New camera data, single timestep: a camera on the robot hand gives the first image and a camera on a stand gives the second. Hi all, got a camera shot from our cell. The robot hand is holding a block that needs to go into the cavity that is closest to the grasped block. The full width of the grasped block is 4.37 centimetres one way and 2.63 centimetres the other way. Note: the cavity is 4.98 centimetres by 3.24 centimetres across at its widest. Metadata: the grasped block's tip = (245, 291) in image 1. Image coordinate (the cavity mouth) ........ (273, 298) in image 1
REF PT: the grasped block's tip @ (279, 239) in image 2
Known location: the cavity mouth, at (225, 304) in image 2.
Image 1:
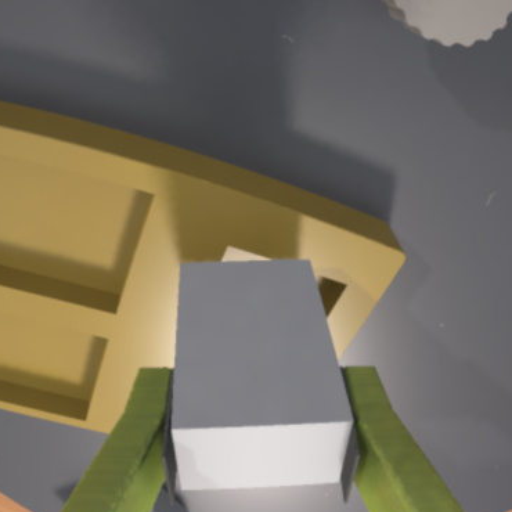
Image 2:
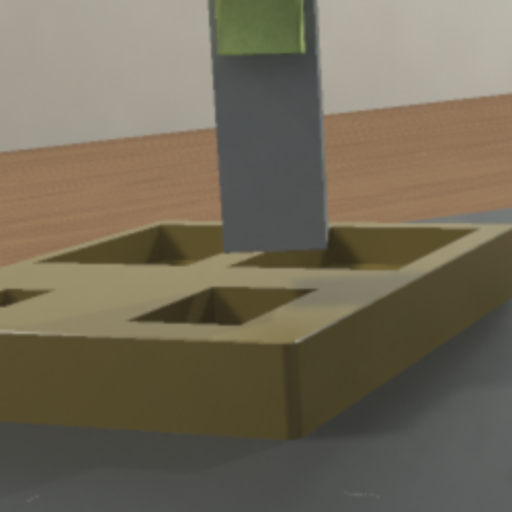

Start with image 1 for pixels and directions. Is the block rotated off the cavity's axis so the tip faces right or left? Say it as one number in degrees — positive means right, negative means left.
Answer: 0

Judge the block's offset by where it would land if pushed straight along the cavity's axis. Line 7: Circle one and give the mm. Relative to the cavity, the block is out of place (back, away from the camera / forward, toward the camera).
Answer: Forward, toward the camera, 16 mm

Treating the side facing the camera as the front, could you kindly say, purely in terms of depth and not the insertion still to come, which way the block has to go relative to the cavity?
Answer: Toward the back

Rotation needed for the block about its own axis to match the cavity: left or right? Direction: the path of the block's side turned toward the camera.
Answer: Right

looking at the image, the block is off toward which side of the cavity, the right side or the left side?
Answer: the left side

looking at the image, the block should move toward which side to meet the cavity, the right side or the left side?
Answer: the right side
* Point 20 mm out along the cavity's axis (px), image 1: (278, 331)
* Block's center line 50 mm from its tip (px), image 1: (255, 396)
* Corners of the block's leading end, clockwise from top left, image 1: (180, 262), (309, 258), (304, 319), (185, 323)
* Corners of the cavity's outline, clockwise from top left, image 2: (124, 321), (213, 286), (318, 289), (239, 325)
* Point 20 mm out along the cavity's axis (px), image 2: (220, 229)
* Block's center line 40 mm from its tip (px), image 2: (270, 89)
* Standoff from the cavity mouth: 15 mm
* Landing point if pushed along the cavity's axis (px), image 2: (282, 294)
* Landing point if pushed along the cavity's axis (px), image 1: (242, 268)
